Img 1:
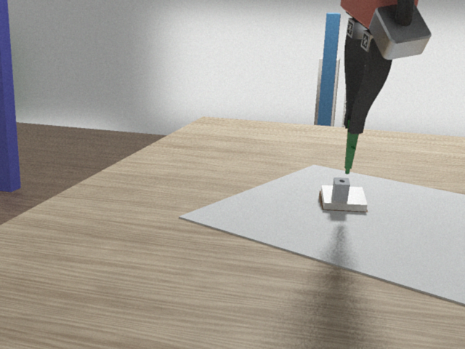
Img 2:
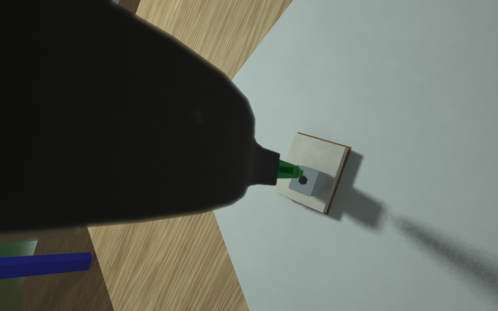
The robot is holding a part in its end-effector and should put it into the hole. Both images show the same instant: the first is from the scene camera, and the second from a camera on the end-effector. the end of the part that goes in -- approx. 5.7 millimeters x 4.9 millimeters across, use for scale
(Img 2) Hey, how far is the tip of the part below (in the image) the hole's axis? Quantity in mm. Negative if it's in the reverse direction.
-4.5
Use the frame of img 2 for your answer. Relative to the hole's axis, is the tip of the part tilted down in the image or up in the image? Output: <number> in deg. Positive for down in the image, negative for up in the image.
0
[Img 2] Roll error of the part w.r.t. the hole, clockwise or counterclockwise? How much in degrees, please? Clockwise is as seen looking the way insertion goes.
Can't tell exactly from this view: probably between 9° clockwise and 20° counterclockwise. A closer look or another angle would help.
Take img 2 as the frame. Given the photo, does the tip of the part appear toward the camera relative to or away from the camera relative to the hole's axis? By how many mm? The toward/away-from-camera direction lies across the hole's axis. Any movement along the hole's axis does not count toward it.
toward, 1.1 mm
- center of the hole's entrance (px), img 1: (341, 181)
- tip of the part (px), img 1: (347, 173)
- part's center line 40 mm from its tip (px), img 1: (351, 141)
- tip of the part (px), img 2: (299, 172)
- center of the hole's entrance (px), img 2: (303, 180)
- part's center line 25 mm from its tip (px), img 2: (283, 170)
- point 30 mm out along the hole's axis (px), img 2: (284, 178)
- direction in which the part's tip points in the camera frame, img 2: [0.52, 0.11, 0.85]
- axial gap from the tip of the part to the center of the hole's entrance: 10.5 mm
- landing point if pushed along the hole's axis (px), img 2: (305, 173)
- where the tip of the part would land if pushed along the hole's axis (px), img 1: (346, 181)
